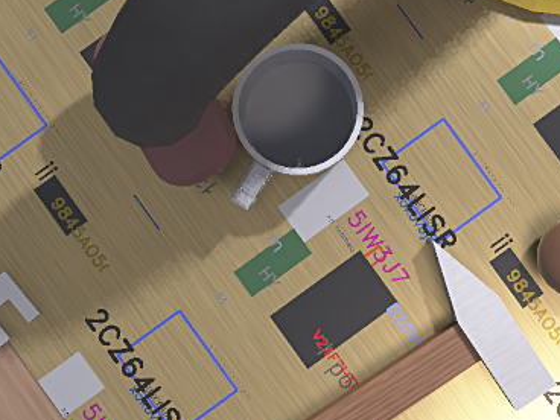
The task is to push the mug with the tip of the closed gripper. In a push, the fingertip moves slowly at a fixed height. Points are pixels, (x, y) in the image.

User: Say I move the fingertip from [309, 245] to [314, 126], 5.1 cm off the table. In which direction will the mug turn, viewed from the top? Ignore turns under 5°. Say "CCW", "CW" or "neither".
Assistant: CCW
